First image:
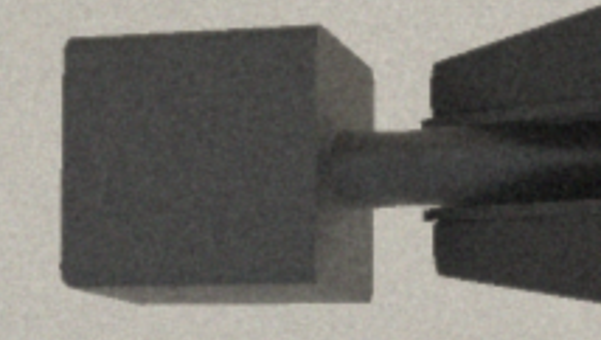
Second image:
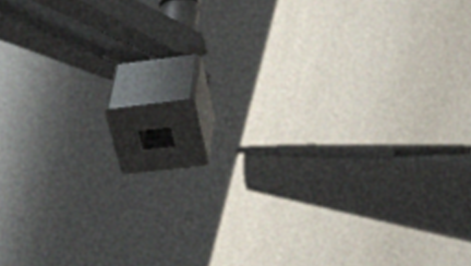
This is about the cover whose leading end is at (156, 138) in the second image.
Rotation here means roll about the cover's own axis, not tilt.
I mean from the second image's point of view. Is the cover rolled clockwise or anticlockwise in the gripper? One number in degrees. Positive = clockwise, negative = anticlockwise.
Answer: -6
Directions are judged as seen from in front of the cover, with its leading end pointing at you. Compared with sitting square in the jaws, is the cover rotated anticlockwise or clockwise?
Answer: anticlockwise
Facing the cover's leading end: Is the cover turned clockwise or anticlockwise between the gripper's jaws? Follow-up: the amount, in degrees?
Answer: anticlockwise, 6°
